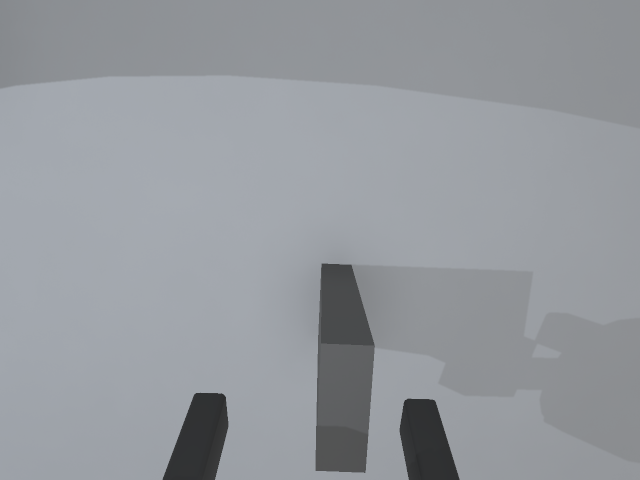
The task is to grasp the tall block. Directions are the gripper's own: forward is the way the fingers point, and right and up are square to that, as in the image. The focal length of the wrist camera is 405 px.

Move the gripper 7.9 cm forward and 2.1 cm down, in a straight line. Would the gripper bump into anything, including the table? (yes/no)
yes
